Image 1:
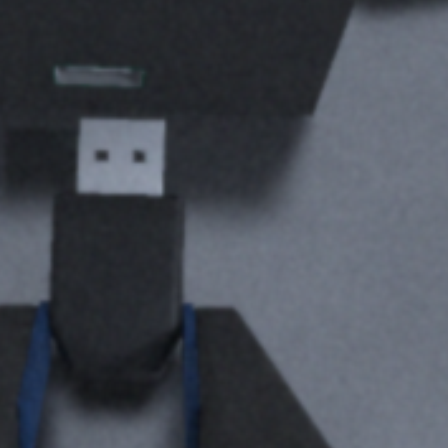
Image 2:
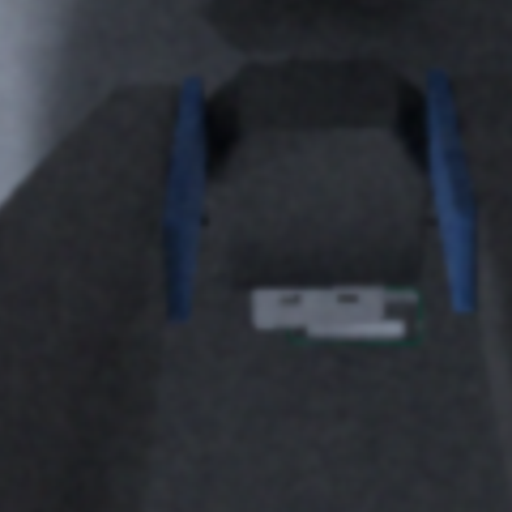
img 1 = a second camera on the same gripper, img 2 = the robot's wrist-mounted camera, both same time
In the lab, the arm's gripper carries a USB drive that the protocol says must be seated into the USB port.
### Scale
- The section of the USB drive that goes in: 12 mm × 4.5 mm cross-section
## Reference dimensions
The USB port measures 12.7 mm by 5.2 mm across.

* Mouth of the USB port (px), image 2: (355, 316)
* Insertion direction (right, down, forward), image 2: [0.00, 0.49, 0.87]

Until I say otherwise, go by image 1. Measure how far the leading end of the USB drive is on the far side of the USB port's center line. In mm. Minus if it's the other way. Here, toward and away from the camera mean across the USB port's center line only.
-3
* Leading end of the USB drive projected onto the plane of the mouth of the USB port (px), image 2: (319, 343)
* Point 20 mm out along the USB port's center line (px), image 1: (95, 202)
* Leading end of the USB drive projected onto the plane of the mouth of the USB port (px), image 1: (123, 67)
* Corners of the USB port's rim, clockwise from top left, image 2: (291, 291), (418, 292), (419, 341), (290, 340)

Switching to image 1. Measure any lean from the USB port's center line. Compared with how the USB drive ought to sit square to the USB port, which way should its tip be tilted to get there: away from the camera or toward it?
Away from the camera
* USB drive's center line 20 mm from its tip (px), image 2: (317, 199)
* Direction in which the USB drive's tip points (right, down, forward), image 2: [-0.01, 0.54, 0.84]
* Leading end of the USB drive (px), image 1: (122, 124)
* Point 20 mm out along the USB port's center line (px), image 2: (356, 227)
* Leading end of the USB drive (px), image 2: (318, 306)

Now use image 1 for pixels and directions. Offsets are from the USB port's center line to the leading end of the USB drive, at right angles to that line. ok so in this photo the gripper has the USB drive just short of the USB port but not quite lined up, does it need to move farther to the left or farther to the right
farther to the left

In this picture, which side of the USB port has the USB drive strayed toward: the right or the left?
It has strayed toward the right.
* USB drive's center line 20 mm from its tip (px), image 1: (118, 258)
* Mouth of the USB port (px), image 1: (99, 76)

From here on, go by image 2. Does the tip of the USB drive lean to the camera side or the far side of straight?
It leans to the camera side, by 3°.

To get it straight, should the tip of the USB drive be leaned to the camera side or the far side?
Lean it 3° to the far side.
